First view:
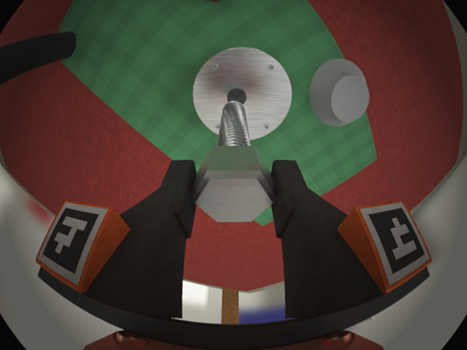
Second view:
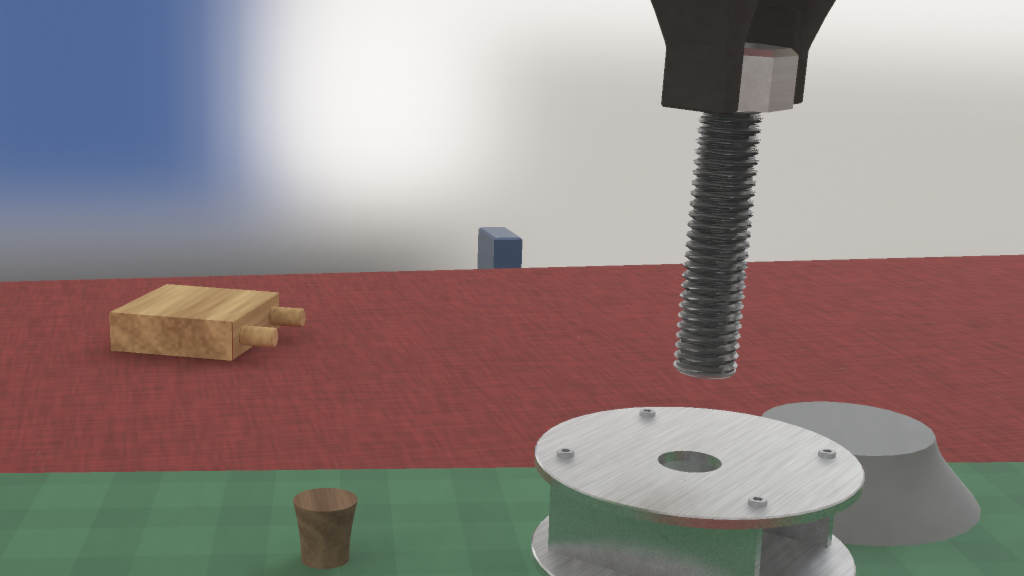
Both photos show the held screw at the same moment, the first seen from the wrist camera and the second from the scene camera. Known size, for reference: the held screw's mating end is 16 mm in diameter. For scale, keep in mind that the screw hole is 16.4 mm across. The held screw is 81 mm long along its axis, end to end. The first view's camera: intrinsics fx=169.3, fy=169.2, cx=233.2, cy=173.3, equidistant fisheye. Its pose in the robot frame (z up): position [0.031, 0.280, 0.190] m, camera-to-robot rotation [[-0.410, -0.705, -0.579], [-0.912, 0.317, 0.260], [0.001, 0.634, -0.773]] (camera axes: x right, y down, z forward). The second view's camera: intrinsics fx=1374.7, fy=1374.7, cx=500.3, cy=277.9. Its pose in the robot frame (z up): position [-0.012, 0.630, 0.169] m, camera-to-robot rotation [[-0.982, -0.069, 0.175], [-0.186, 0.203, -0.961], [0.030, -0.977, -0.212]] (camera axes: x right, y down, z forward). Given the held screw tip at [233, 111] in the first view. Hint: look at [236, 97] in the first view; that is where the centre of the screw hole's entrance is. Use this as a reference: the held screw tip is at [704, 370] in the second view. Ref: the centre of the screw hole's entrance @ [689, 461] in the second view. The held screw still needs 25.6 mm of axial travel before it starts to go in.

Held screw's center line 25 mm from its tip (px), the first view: [233, 126]
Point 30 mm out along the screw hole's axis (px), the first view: [237, 107]
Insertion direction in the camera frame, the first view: [0.00, -0.63, 0.77]
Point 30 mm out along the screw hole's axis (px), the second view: [696, 348]
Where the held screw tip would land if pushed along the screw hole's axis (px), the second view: [698, 467]
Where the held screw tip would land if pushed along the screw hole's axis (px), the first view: [233, 101]
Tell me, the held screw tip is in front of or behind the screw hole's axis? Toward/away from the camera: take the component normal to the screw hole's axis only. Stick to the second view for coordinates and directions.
In front
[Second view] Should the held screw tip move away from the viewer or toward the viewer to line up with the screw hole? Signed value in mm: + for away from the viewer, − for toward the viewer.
3.9
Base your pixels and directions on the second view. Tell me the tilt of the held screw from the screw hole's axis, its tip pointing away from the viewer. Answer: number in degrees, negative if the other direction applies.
1
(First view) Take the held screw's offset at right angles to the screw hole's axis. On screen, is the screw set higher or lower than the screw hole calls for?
lower
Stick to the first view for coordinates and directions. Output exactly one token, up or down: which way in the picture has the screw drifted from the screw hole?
down
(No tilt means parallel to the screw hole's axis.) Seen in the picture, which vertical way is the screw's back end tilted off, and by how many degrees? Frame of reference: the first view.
Down, 2°
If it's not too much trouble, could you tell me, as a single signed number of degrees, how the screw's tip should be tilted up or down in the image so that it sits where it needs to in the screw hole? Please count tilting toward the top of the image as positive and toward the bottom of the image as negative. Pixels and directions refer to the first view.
-2°
